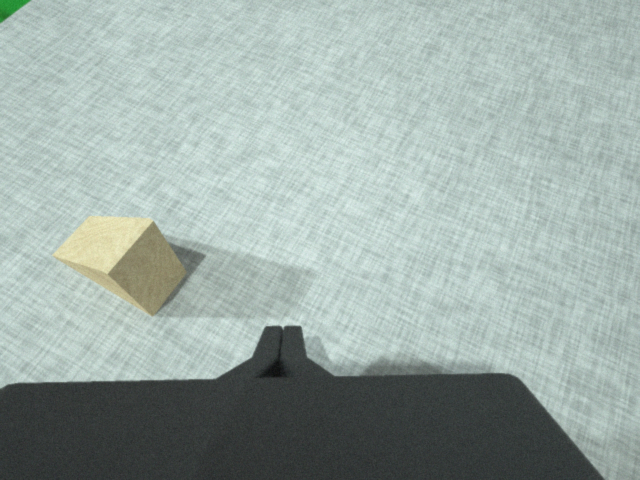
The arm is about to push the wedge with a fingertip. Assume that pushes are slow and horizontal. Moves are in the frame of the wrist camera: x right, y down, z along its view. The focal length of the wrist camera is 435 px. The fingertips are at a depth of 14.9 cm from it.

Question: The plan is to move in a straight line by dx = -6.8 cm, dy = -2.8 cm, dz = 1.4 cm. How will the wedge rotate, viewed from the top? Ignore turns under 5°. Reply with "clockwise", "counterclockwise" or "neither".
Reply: clockwise

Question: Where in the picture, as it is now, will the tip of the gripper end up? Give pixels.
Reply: [106, 262]

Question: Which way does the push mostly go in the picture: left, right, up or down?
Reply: left

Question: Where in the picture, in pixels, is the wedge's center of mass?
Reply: [121, 258]
